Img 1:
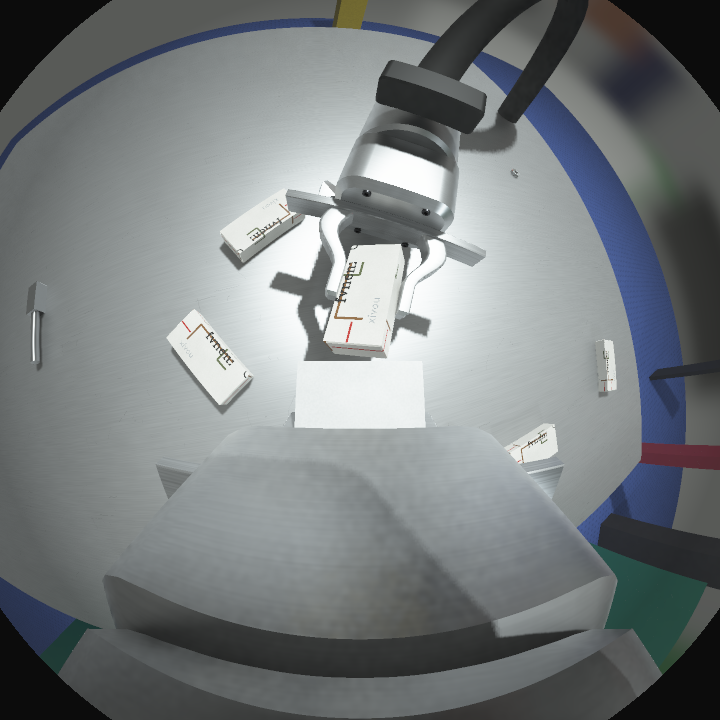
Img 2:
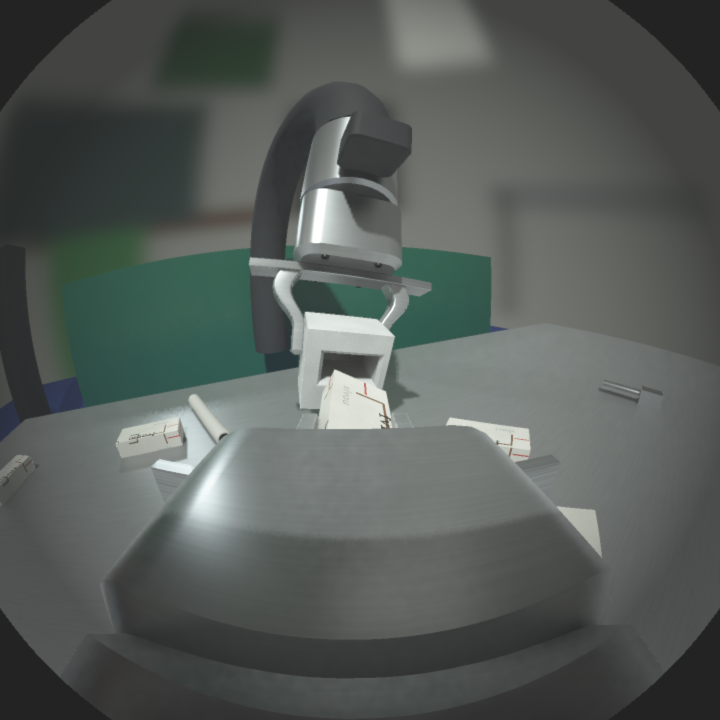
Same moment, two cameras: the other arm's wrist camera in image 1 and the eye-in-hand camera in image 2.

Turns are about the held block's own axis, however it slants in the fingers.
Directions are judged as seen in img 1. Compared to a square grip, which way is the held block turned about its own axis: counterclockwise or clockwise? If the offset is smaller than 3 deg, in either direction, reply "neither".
Counterclockwise

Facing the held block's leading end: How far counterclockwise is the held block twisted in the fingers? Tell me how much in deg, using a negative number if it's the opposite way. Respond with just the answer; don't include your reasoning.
27
